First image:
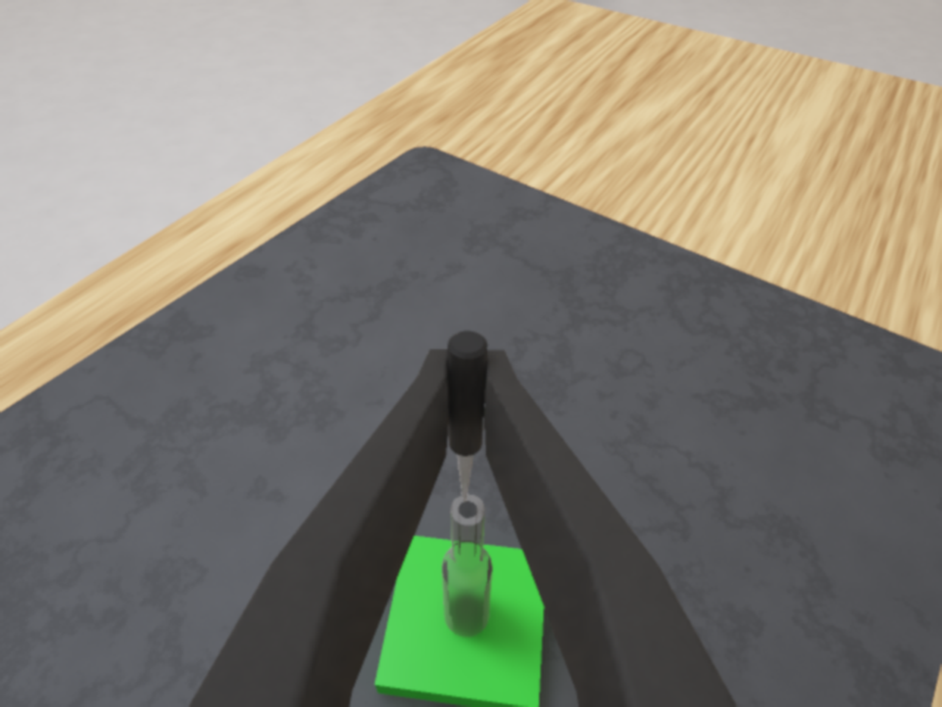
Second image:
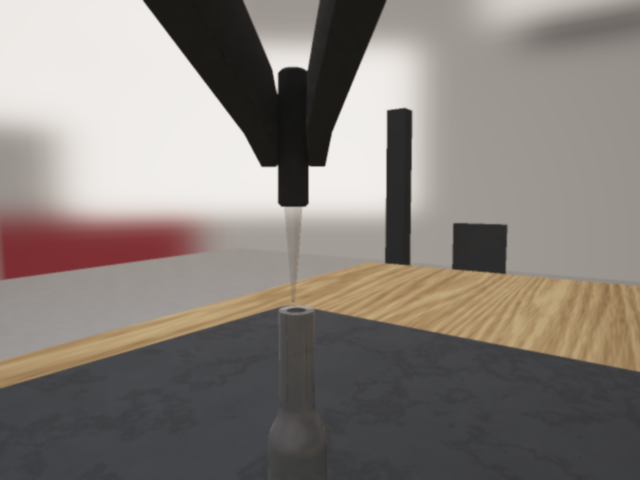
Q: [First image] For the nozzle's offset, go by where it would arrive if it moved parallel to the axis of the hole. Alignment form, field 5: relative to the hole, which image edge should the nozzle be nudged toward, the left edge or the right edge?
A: Right edge

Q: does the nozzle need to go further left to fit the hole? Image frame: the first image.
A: no

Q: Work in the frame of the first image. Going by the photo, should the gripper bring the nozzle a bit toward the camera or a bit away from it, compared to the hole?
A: A bit toward the camera, 1.9 mm.

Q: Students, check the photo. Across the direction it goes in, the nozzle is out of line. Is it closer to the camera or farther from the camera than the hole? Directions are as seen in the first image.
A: Farther

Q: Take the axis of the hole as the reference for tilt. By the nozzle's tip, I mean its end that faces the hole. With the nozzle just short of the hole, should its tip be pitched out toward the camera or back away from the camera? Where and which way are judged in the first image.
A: Back away from the camera

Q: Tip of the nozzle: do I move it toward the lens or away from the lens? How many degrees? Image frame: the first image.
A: Away from the lens, 2°

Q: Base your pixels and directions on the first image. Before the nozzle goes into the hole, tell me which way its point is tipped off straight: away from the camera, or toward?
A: Toward
